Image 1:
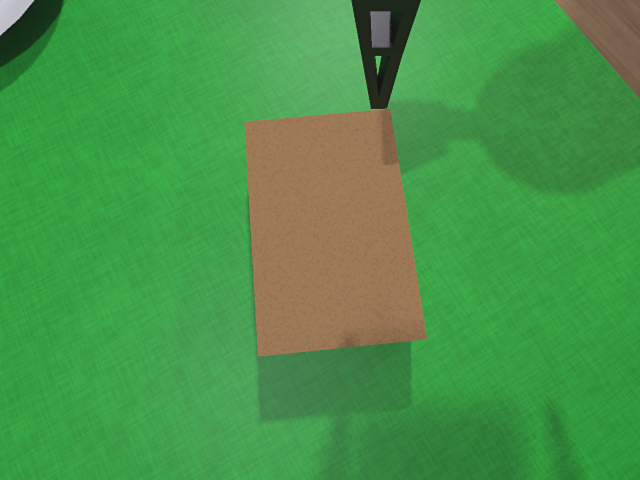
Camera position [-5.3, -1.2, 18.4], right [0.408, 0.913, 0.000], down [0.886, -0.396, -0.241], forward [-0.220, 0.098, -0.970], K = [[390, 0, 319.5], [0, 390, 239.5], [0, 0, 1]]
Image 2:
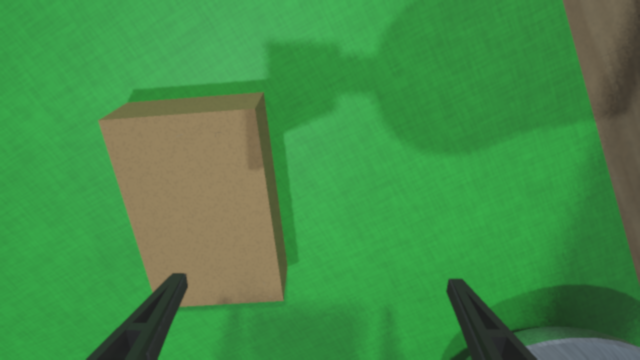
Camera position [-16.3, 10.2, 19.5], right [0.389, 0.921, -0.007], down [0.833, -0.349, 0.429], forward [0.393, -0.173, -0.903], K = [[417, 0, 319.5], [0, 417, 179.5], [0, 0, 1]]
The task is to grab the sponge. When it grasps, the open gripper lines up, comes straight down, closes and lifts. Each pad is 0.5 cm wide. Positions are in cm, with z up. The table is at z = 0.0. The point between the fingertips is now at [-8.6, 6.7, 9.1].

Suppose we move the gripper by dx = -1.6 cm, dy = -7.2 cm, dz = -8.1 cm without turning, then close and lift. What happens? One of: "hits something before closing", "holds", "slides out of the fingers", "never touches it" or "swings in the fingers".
hits something before closing
